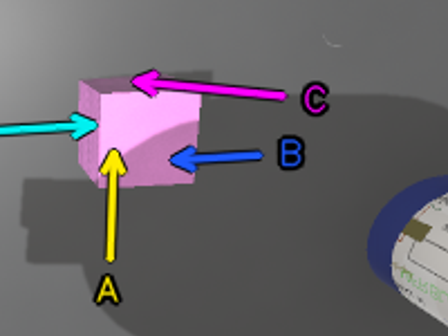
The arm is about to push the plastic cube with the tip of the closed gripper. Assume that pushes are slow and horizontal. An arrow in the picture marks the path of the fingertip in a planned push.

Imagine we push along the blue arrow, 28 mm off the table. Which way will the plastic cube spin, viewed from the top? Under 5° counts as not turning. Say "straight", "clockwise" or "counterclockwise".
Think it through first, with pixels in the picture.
The push goes from (258, 155) to (174, 160).
In the picture, it goes mostly left.
The center of mass is at (133, 128). Projected to the push's height, it's at (143, 135).
The push's line passes below the center of mass.
Pushing left, below the center of mass, turns it clockwise.
Answer: clockwise
